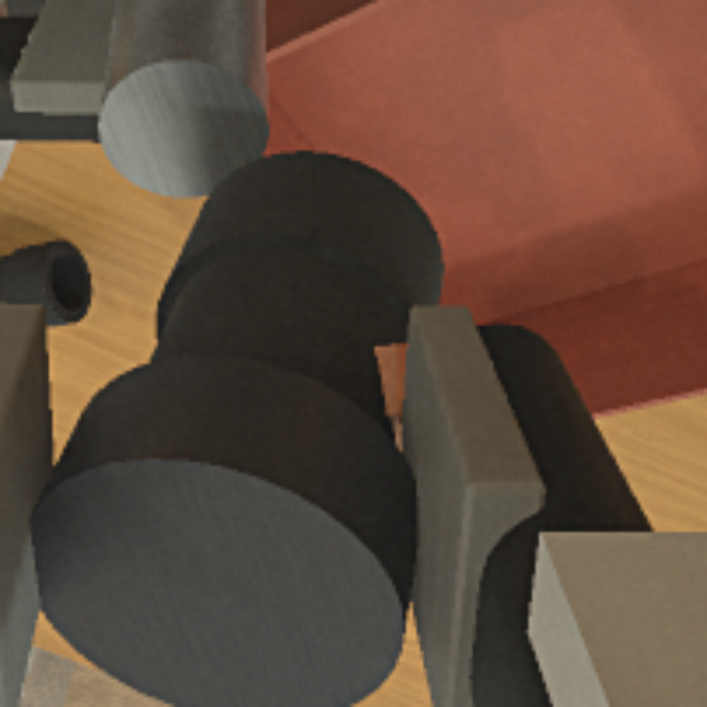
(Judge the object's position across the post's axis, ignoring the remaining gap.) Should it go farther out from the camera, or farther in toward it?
Farther in toward the camera, 13 mm.
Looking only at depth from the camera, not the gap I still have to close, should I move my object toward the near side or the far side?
Toward the near side.
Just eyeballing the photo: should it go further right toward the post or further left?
It should go further left.
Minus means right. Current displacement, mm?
-16 mm
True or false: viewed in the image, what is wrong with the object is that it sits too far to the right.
True
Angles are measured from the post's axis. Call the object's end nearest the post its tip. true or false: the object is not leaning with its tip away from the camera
false
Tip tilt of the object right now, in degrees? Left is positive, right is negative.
-14°
